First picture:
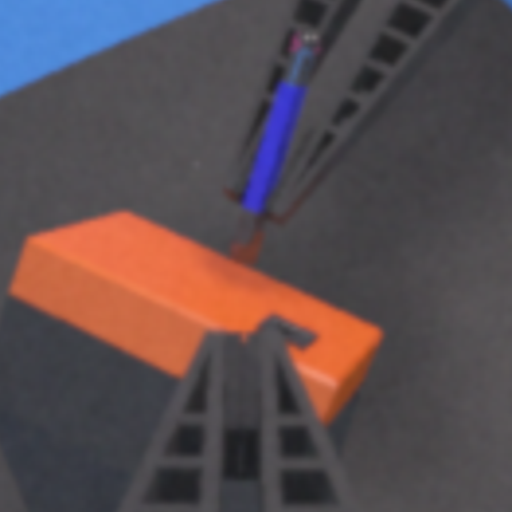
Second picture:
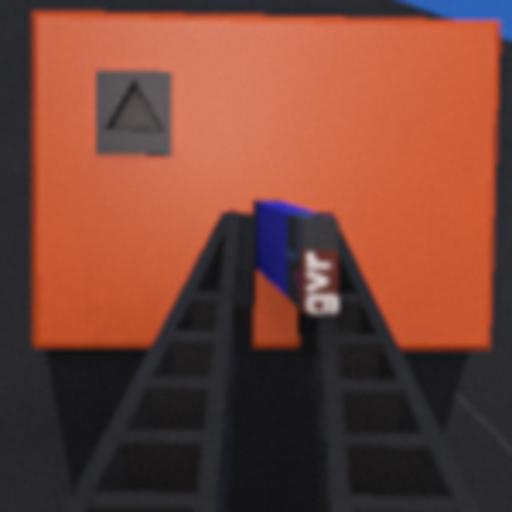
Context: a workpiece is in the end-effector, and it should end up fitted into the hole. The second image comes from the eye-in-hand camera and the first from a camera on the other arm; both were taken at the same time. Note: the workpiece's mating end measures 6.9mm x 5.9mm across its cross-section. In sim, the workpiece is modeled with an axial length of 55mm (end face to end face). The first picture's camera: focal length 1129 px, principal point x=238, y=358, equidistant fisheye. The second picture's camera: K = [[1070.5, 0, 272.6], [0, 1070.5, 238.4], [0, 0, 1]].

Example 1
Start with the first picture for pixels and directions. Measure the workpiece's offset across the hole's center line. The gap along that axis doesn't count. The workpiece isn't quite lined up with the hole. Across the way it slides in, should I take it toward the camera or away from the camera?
toward
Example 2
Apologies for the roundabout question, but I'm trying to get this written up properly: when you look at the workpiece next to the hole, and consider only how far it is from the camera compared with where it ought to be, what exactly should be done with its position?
Move it closer to the camera
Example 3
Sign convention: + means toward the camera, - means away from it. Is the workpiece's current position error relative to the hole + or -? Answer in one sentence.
The error is -.
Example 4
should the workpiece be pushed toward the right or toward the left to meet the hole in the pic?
toward the right
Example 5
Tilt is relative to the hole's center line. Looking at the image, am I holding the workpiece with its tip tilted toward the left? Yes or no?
No
